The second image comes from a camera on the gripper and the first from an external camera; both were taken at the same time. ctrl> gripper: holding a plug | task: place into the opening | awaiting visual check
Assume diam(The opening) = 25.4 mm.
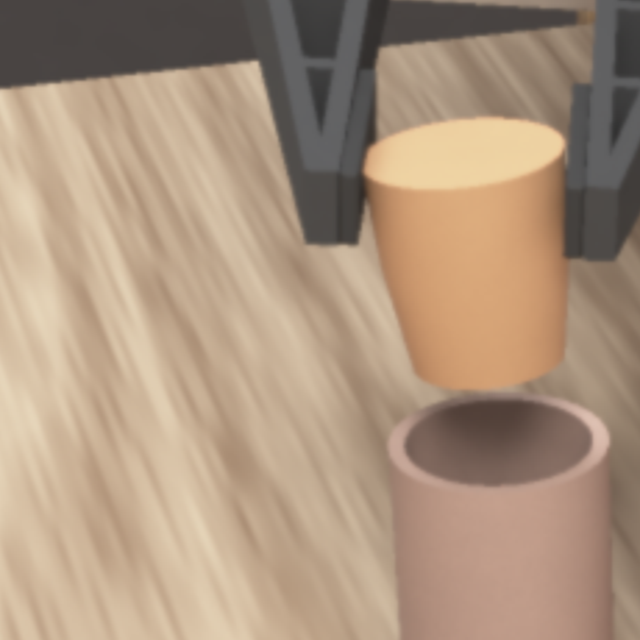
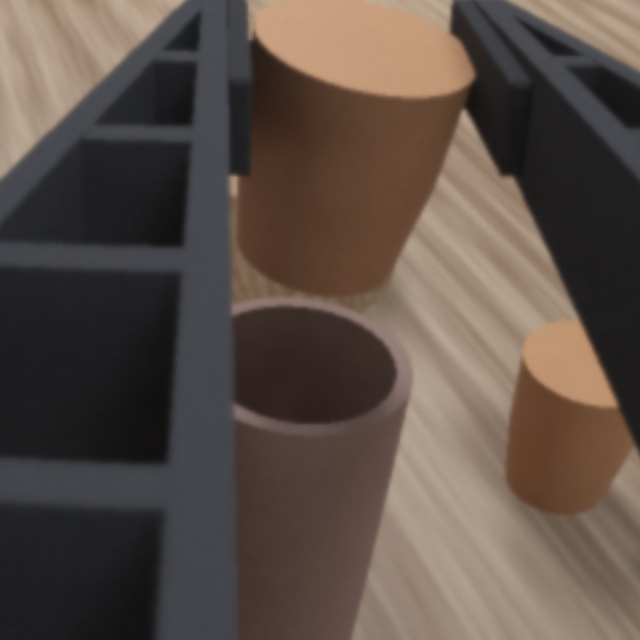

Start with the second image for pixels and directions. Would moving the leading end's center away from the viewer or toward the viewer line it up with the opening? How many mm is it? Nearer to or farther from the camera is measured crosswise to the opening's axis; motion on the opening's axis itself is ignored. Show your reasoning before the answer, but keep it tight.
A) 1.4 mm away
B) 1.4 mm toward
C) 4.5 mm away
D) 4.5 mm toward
The second image: leading end at (315, 247), opening at (299, 361)
The first image: leading end at (489, 358), opening at (498, 441)
Let g be the gap along the axis, d the offset away from the second image's camera, and s the offset to the right in the second image
s ≈ -0.1 mm
In the second image it looks 14.4 mm out along the axis: 0.8 g + 0.6 d = 14.4
In the first image it looks 11.0 mm out along the axis: 0.89 g - 0.45 d + 0.1 s = 11.0
Solving: g = 14.6 mm, d = 4.5 mm
So: D

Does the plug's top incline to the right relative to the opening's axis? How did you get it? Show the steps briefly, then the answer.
Leading end at (315, 247)
20 mm back along its center line: (349, 109)
If it were straight, that would be at (335, 103)
The difference has a component of 15.4 px to the right
At about 8.49 px/mm, that's 15.4 / 8.49 = 1.8 mm
Its top leans asin(1.8 / 20) = 5° that way, so its leading end points to the left
So: yes

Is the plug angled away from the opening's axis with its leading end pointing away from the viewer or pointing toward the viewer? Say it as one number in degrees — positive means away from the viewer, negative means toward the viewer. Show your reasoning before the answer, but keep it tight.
Leading end at (315, 247)
20 mm back along its center line: (349, 109)
If it were straight, that would be at (335, 103)
The difference has a component of 3.1 px toward the viewer
At about 3.41 px/mm, that's 3.1 / 3.41 = 0.9 mm
Its top leans asin(0.9 / 20) = 3° that way, so its leading end points away from the viewer
So: 3
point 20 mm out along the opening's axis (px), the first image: (493, 307)
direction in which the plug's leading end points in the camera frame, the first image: [0.05, 0.89, 0.45]
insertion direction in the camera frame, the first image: [-0.03, 0.87, 0.50]
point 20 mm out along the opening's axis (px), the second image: (318, 228)
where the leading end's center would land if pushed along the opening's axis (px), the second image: (301, 341)
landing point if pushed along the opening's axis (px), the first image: (493, 457)

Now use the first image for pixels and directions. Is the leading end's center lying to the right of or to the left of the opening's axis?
left

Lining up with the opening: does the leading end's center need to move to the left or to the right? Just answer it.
right
